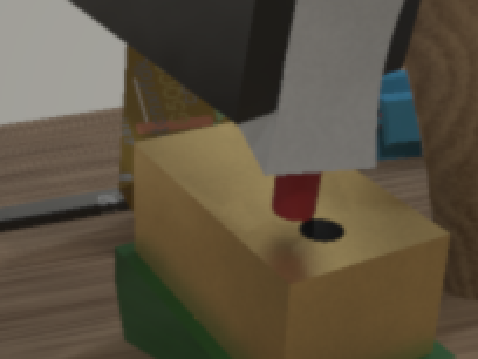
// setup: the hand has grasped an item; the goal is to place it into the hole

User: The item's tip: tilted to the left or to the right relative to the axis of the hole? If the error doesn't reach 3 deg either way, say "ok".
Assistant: Left
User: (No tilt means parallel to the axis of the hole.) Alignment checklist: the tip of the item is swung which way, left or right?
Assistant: left
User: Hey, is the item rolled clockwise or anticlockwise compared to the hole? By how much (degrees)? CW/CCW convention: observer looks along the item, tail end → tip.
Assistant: Clockwise, 15 deg
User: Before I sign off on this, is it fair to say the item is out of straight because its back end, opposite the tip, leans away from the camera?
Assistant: No
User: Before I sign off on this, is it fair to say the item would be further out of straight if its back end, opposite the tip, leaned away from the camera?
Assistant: No
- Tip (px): (293, 209)
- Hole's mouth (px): (321, 230)
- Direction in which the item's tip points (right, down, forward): [-0.10, 0.86, 0.49]
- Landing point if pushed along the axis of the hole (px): (292, 226)
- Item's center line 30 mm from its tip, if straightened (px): (307, 12)
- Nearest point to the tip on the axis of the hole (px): (323, 212)
